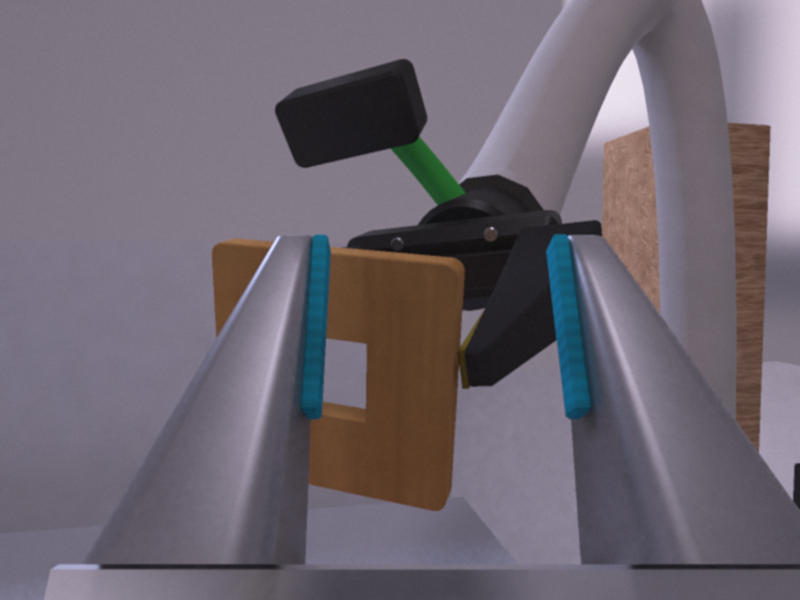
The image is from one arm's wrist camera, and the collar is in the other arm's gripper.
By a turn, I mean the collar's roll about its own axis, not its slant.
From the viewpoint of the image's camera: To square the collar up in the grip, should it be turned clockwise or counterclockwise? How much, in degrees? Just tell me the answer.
Counterclockwise, 10.6 deg
